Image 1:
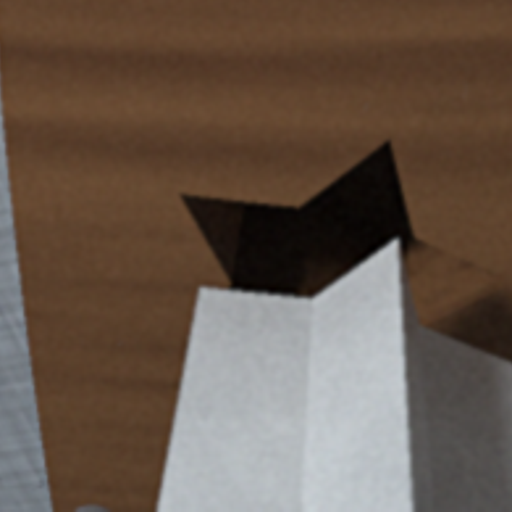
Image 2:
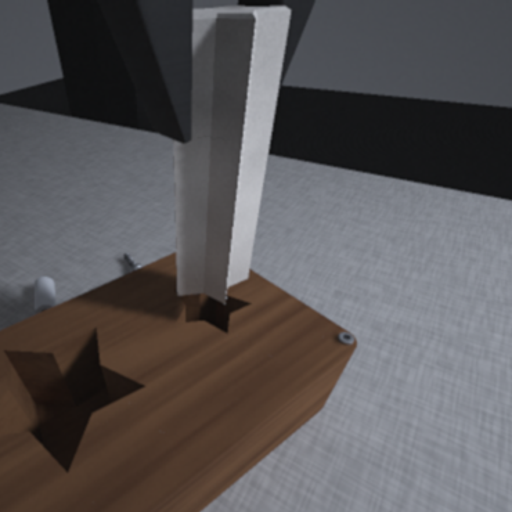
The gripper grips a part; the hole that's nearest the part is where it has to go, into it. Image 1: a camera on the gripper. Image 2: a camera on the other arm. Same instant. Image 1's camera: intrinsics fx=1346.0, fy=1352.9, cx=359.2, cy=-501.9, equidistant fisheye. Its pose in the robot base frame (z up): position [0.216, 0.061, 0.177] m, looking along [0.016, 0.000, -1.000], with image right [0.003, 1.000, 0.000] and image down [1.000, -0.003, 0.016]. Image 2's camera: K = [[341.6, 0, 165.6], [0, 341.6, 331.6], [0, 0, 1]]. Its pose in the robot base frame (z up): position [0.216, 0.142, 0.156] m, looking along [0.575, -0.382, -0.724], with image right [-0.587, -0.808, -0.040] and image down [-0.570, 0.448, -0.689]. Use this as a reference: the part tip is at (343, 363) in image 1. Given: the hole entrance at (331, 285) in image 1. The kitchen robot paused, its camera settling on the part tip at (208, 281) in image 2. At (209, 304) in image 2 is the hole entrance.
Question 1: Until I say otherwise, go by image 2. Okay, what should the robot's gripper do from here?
It's lined up and straight, so push it straight in.
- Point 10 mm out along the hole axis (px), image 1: (330, 336)
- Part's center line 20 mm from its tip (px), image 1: (341, 491)
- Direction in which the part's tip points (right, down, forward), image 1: [0.00, -0.02, 1.00]
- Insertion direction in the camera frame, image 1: [0.00, -0.02, 1.00]
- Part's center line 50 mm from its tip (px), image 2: (215, 162)
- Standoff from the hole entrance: 14.6 mm
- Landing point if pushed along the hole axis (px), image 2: (206, 305)
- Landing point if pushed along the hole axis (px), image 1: (344, 286)
